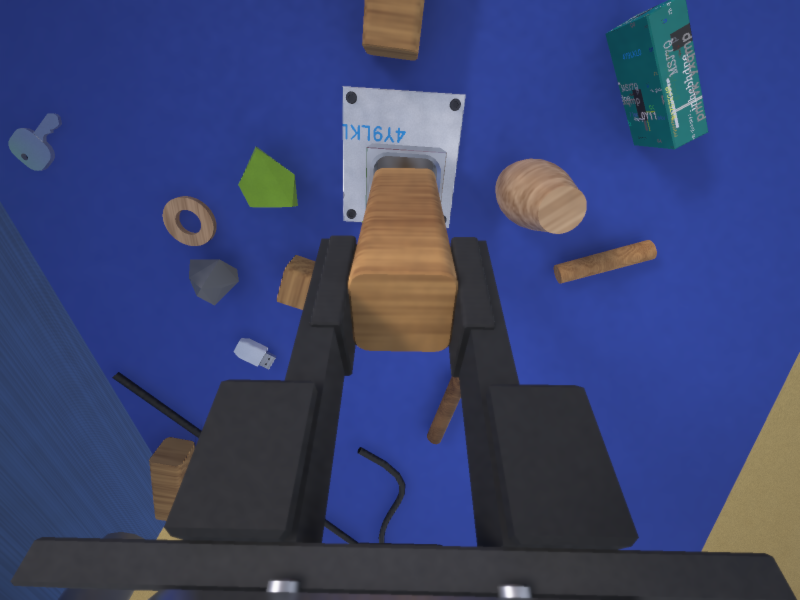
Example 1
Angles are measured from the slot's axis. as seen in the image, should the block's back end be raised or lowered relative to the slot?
it should be raised.

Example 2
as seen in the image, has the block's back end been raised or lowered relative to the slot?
it's been lowered.

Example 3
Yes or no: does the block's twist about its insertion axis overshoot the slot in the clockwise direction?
No

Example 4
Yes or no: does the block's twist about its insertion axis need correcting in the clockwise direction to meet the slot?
Yes

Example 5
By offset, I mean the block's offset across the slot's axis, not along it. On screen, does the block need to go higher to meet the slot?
No

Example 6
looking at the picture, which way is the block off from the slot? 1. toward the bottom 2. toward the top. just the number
2

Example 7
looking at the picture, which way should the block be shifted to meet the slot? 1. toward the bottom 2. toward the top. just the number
1
